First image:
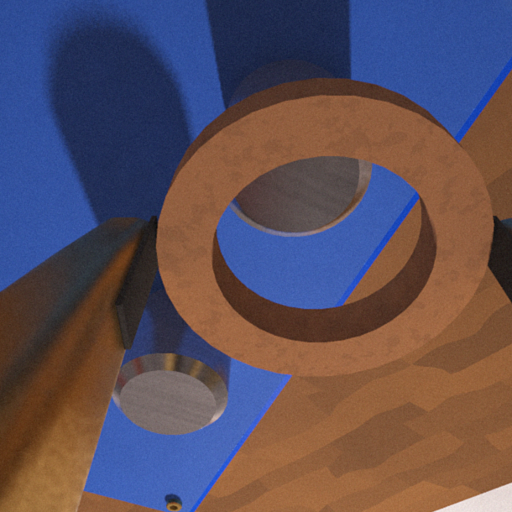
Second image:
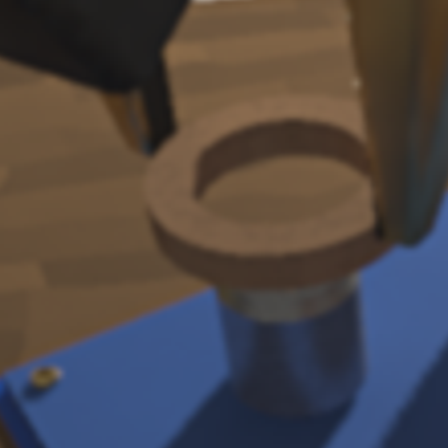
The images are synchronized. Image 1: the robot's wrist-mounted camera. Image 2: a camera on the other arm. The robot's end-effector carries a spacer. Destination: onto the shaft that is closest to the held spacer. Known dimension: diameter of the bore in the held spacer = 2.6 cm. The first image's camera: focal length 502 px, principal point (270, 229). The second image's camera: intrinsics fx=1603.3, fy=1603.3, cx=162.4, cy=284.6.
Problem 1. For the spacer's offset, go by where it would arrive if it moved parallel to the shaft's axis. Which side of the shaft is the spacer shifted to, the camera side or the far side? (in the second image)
The far side, 5.5 mm.
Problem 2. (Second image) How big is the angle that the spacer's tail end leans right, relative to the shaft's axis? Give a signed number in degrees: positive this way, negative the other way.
0
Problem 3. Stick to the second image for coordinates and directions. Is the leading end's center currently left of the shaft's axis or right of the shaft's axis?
right
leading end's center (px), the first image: (318, 230)
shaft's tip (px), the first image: (294, 177)
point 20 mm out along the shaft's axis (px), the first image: (303, 264)
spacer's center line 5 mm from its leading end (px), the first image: (322, 252)
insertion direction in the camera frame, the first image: [0.00, -0.52, 0.85]
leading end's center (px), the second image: (284, 207)
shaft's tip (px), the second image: (285, 263)
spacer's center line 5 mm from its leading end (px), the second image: (280, 179)
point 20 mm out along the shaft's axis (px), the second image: (270, 148)
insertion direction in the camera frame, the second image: [0.15, 0.77, 0.62]
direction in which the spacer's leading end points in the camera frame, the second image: [0.15, 0.77, 0.62]
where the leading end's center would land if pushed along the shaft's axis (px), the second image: (288, 239)
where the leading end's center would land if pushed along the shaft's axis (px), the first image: (315, 208)
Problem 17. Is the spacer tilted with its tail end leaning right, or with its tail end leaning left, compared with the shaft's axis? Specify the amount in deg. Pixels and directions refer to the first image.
0°
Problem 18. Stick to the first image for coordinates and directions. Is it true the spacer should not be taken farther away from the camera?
Yes
